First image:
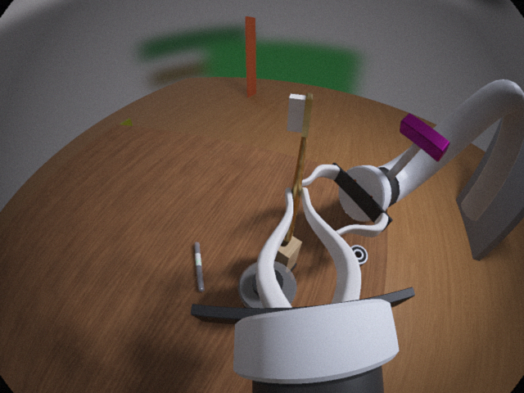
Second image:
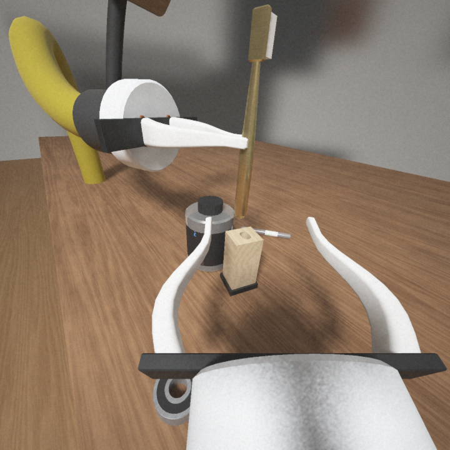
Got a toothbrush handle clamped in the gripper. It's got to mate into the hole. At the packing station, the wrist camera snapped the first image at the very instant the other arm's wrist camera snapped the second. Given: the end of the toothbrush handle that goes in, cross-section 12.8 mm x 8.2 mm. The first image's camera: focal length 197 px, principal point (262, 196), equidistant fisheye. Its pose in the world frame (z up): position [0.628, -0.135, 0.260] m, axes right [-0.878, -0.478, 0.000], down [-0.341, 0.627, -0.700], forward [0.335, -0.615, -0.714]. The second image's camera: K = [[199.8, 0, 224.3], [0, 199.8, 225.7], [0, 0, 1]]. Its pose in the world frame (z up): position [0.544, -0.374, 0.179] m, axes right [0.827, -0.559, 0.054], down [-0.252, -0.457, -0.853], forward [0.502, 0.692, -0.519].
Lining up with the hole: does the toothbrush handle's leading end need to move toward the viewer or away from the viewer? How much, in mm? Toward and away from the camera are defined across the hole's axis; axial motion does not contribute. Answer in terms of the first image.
away, 7.2 mm
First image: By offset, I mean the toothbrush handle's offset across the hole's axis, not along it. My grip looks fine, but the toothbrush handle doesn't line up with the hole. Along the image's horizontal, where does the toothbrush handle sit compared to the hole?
To the right of it.
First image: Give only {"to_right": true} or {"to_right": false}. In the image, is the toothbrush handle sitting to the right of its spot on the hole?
{"to_right": true}
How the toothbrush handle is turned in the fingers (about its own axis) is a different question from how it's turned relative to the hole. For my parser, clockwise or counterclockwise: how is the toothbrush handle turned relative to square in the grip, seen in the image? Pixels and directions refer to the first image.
clockwise
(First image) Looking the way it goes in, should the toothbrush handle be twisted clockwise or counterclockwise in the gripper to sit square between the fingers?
It should be twisted counterclockwise in the gripper.
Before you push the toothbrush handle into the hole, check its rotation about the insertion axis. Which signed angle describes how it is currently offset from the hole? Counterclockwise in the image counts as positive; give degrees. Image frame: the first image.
+26°
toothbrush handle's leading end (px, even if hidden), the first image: (287, 238)
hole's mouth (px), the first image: (284, 242)
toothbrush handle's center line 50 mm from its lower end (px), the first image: (293, 206)
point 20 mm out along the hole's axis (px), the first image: (286, 232)
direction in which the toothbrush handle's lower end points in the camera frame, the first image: [0.00, 0.70, 0.71]
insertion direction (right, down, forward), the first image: [0.00, 0.70, 0.71]
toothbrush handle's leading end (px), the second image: (239, 216)
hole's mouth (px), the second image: (245, 235)
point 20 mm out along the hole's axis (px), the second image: (247, 218)
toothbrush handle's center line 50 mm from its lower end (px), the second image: (245, 165)
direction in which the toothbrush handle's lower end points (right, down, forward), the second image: [-0.05, 0.85, 0.52]
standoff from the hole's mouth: 19.5 mm
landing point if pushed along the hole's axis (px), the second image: (238, 233)
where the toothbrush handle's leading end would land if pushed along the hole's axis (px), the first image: (285, 247)
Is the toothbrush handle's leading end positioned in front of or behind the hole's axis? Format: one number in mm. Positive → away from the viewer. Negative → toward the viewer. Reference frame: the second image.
1.8
